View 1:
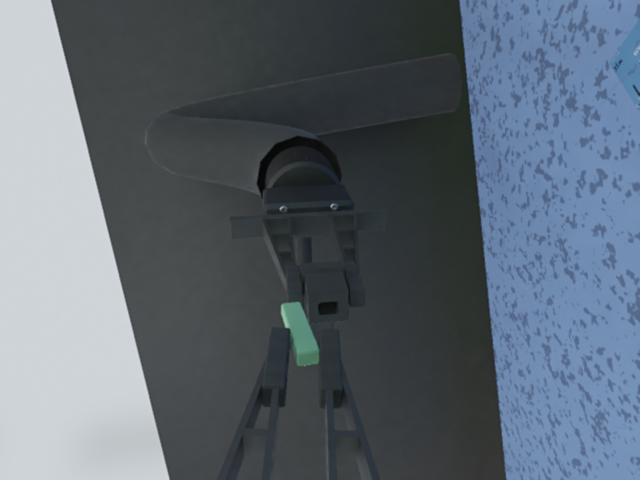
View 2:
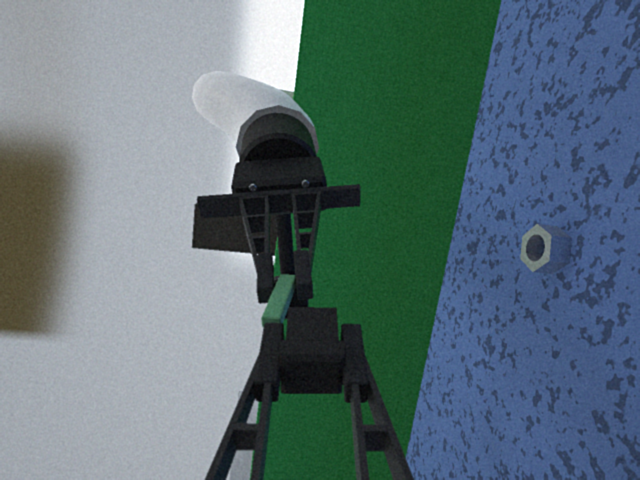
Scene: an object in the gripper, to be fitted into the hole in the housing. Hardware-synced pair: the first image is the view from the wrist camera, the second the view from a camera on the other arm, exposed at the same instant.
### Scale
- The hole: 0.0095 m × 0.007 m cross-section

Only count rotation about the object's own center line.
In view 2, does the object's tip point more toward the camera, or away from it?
Toward
